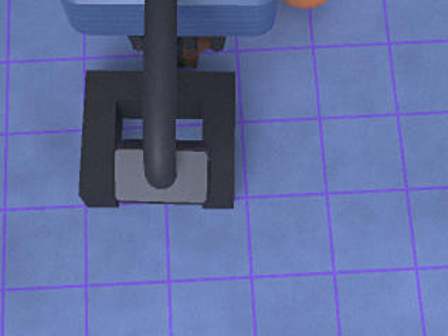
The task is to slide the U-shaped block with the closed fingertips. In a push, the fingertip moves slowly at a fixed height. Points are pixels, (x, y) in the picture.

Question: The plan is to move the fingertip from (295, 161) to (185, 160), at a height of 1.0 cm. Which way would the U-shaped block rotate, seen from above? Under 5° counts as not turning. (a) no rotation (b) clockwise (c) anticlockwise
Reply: b
